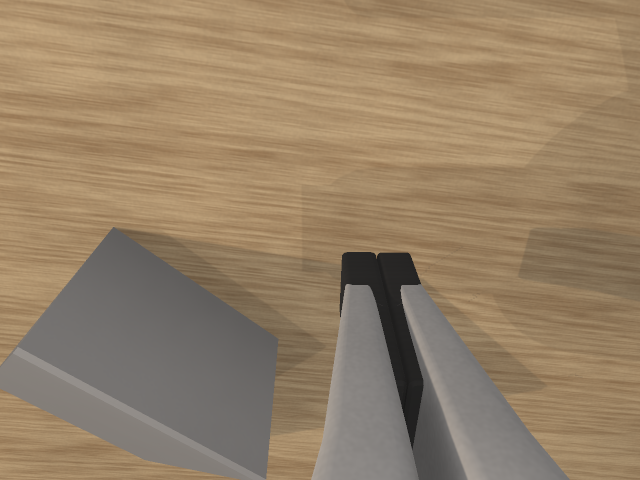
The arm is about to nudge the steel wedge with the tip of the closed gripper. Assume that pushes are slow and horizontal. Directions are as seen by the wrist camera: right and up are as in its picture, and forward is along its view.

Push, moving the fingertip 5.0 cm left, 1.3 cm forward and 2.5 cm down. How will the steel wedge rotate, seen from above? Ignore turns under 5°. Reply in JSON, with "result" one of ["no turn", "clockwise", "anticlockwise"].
{"result": "no turn"}
